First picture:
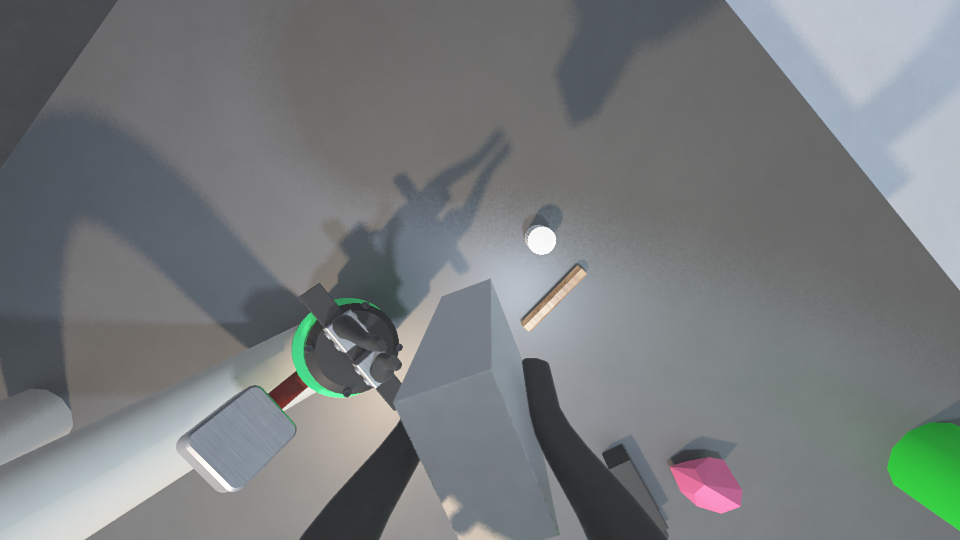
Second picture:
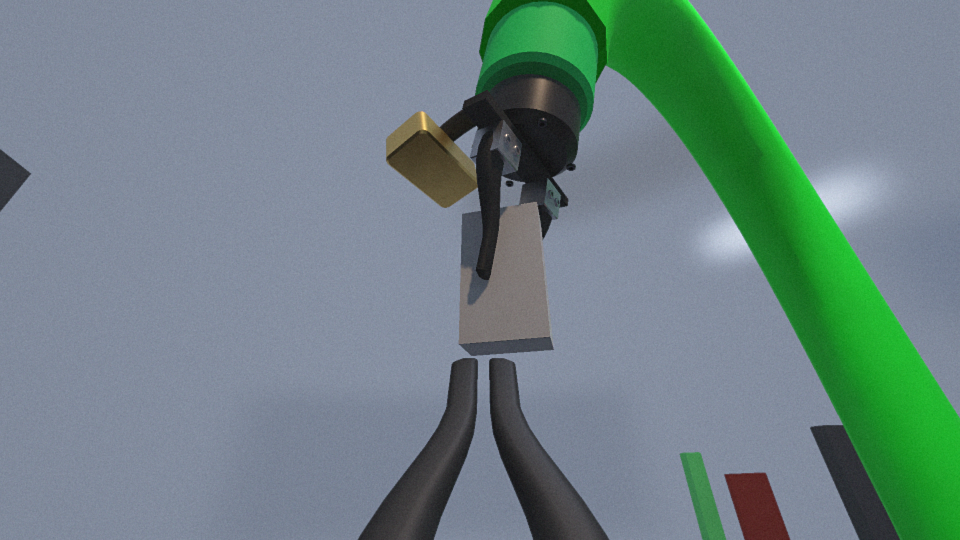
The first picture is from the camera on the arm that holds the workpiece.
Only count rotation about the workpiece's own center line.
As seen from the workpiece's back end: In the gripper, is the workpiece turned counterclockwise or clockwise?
Counterclockwise
